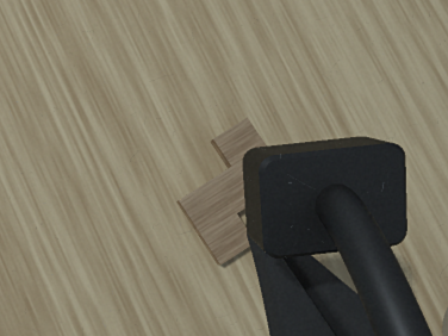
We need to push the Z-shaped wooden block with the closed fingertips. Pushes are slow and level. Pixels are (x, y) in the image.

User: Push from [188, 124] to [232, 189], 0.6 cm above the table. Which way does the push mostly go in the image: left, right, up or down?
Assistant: down

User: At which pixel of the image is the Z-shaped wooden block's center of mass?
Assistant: [232, 190]

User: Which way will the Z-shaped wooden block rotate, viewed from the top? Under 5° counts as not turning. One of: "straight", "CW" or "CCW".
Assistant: straight
